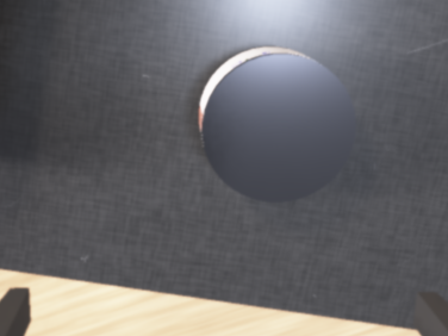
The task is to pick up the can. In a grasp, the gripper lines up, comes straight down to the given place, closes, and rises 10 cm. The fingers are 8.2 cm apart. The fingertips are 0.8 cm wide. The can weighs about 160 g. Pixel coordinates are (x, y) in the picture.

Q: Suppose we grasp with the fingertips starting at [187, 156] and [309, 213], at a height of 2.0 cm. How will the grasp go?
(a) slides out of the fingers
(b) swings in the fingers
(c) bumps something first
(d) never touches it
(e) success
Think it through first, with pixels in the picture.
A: Way in: clear.
The fingers overlap it by 1.5 cm from their tips.
They meet a corner or a slope.
That's too steep for friction to hold.
Answer: a
